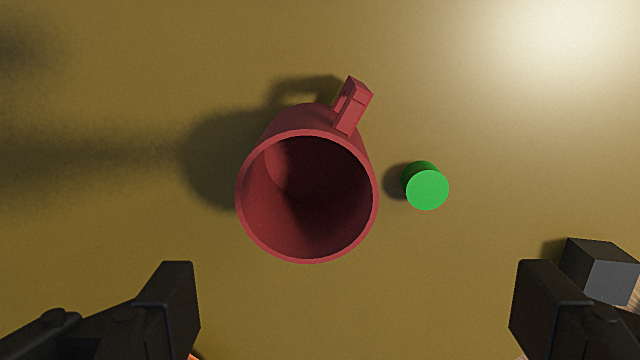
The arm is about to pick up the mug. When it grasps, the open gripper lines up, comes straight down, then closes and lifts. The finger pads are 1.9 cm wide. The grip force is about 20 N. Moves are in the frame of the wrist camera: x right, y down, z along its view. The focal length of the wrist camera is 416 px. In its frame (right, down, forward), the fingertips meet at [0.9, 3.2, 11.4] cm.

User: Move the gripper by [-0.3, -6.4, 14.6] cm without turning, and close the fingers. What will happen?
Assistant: A finger hits the mug on the way in.

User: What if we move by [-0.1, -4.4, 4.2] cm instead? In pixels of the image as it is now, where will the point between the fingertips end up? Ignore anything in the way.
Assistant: [342, 147]

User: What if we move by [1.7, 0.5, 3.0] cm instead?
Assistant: [397, 285]

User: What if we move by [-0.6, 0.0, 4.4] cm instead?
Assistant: [328, 263]
